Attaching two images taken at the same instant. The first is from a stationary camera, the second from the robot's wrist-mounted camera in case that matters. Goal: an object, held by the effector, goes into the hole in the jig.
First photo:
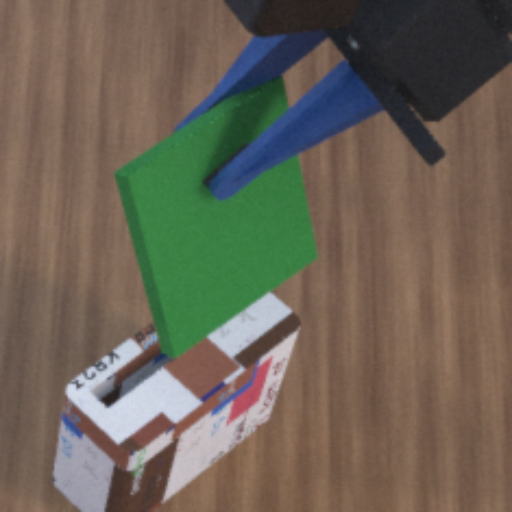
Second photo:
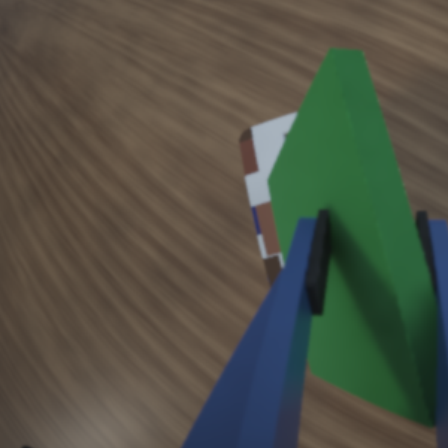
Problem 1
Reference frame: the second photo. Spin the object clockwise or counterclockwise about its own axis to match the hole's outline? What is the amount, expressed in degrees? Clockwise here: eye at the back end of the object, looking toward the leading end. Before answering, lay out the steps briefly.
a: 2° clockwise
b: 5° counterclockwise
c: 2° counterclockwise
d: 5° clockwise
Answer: Across its leading end, its midline runs from [276, 179] to [321, 370]
Matched to the hole, that would run from [273, 179] to [324, 369]
So it's rolled about 2° clockwise
Final answer: c
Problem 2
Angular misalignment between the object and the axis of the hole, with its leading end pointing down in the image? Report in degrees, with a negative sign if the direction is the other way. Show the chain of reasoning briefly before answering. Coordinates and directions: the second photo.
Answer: Leading end at [295, 273]
50 mm back along its center line: [350, 244]
If it were straight, that would be at [232, 272]
The difference has a component of 32.6 px up in the image
At about 4.99 px/mm, that's 32.6 / 4.99 = 6.5 mm
Its back end leans asin(6.5 / 50) = 7° that way, so its leading end points down in the image
Final answer: 7
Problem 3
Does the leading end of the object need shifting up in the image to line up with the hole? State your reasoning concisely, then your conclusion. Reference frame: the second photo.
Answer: Leading end at [295, 273], hole at [313, 211]
Gap along the axis ≈ 13.3 mm
Pushed straight in, it lands at [305, 273]
Its miss has a component of 62.5 px down in the image
Scale that way ≈ 2.68 px/mm
Offset = 62.5 / 2.68 = 23.3 mm
Final answer: Yes
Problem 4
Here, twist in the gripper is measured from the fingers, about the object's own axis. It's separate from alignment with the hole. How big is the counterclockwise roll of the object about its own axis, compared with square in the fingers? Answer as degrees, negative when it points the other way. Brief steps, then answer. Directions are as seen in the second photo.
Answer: Across its leading end, its midline runs from [276, 179] to [321, 370]
Square in the fingers, that would run from [303, 180] to [291, 374]
So it's rolled about 17° counterclockwise
Final answer: 17
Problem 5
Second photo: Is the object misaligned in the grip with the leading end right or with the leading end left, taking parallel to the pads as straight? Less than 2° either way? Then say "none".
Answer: Left
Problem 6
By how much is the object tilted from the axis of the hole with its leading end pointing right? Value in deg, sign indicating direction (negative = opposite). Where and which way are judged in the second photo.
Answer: -27
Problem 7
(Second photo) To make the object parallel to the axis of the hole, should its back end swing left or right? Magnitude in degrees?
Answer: 27° left
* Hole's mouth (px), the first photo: [171, 344]
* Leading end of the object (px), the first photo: [241, 305]
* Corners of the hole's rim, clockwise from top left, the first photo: [89, 390], [232, 284], [251, 300], [107, 407]
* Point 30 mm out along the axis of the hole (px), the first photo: [184, 291]
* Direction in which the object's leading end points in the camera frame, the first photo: [0.27, 0.75, 0.61]
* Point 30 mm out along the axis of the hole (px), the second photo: [292, 194]
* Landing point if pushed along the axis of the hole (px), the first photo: [234, 328]
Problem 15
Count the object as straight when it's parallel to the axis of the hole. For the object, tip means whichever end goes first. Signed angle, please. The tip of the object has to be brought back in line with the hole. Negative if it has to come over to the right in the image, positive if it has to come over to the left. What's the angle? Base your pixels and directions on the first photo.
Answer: 23°
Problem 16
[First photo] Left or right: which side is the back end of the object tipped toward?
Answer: Left
